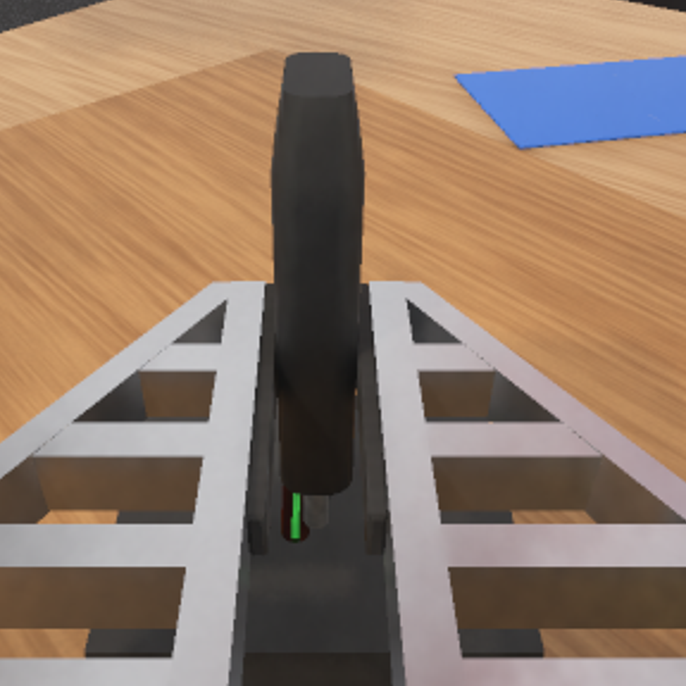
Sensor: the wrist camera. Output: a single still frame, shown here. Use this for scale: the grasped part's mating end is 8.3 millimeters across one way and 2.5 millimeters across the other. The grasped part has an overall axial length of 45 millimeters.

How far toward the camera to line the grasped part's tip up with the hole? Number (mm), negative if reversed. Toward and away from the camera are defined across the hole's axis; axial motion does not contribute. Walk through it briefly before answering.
Tip at (316,497), hole at (295,508)
Gap along the axis ≈ 3.5 mm
Pushed straight in, it lands at (316,519)
Its miss has a component of 11.7 px toward the camera
Scale that way ≈ 7.6 px/mm
Offset = 11.7 / 7.6 = 1.5 mm
So: -1.5

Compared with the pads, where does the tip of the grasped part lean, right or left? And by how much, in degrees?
0°

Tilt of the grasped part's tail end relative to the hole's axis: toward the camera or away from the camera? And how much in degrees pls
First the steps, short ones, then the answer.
If it were straight, the grasped part would be seen about 40° from end-on
It's seen about 40° from end-on
Its tail end leans 40 - 40 = 0°
So: 0°

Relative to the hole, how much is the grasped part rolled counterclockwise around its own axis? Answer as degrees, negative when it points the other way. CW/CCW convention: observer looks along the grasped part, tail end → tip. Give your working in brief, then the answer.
Across its tip, its midline runs from (304,497) to (328,497)
Matched to the hole, that would run from (304,497) to (328,497)
So it's rolled about 0°
So: 0

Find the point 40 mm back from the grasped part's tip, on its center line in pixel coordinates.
(317,142)

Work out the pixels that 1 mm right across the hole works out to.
9.3

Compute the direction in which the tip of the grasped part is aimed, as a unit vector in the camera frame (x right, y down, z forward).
[0.00, 0.82, 0.57]

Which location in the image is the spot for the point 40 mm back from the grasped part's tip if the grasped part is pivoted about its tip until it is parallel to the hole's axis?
(315,145)
